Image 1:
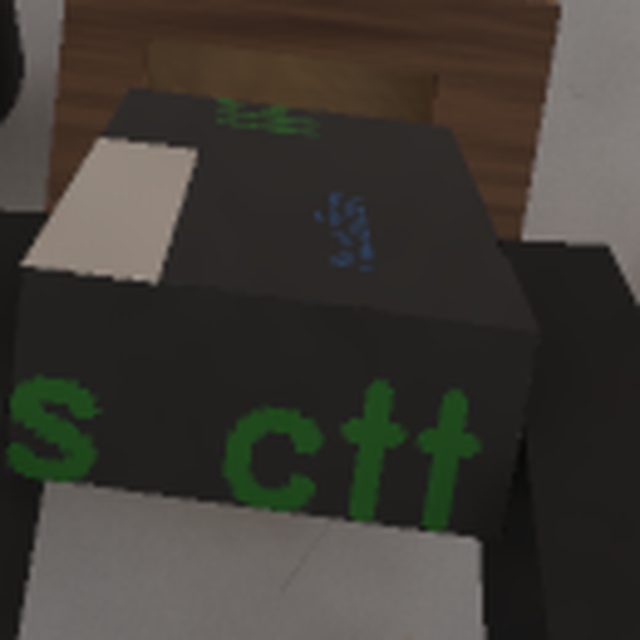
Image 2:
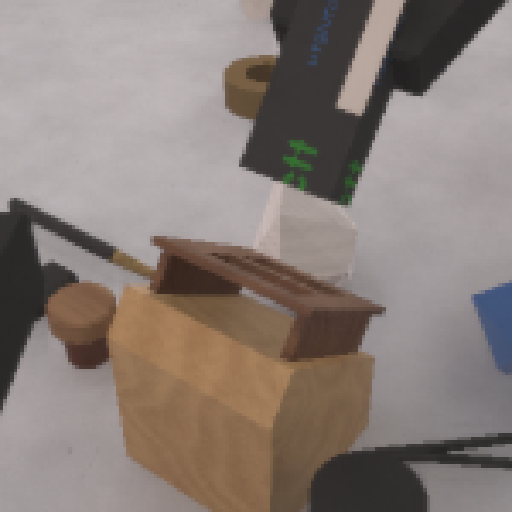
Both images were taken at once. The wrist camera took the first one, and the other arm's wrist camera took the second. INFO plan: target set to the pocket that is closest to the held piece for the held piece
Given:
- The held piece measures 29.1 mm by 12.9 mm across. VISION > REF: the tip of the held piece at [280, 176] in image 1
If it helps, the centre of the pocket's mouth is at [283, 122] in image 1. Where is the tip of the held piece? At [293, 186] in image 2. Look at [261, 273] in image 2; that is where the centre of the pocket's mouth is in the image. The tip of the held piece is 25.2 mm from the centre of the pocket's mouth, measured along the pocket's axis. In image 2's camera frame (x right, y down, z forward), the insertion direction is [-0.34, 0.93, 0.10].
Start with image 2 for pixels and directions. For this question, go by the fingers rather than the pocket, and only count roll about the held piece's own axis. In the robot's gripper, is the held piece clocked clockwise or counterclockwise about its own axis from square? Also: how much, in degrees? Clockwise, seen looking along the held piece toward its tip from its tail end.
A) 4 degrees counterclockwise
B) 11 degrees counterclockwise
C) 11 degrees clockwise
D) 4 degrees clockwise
D

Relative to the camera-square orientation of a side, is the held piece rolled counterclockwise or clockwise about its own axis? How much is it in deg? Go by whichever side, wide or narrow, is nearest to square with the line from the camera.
Clockwise, 28 degrees

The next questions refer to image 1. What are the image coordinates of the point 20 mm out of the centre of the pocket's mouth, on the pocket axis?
[281, 163]

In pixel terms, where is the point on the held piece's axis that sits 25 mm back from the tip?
[275, 249]

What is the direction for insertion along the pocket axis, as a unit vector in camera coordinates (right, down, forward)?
[0.06, -0.27, 0.96]

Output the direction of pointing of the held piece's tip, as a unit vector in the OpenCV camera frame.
[0.06, -0.26, 0.96]

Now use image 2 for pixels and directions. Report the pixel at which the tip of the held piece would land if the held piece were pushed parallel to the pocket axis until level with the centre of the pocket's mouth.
[261, 273]

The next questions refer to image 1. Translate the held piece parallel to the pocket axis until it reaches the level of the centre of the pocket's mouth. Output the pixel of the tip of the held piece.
[283, 122]
